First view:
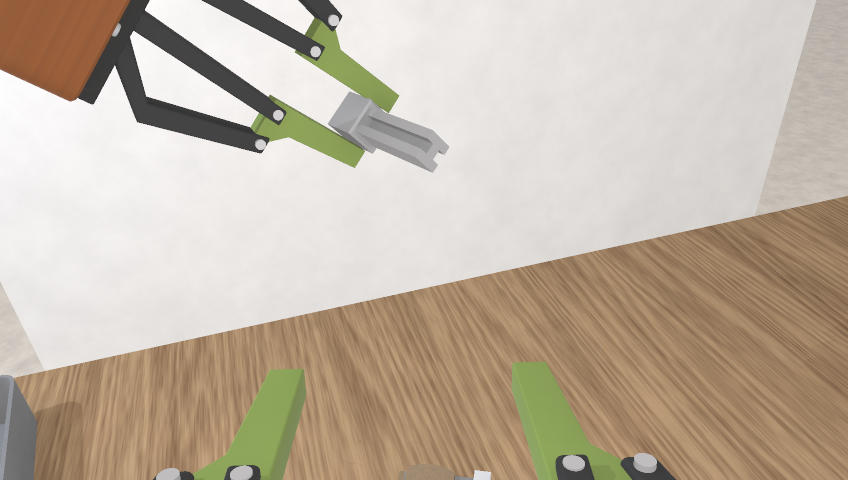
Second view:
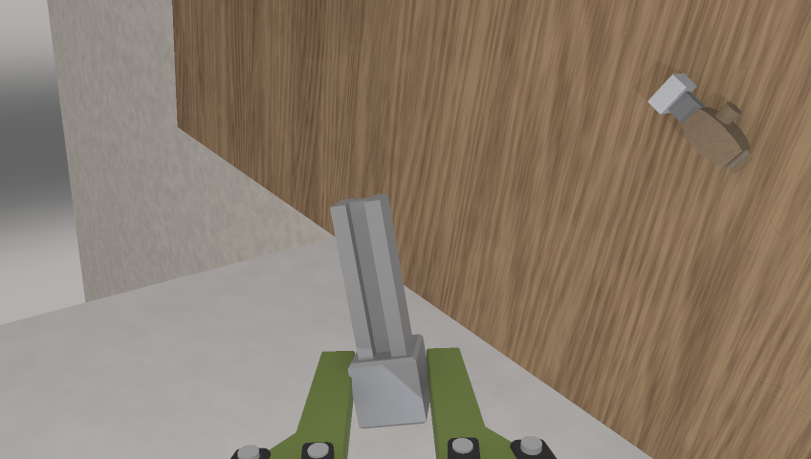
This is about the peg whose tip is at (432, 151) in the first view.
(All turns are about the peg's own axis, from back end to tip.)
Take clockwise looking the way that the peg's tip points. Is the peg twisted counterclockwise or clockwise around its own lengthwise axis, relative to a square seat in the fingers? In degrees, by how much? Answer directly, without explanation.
counterclockwise, 8°
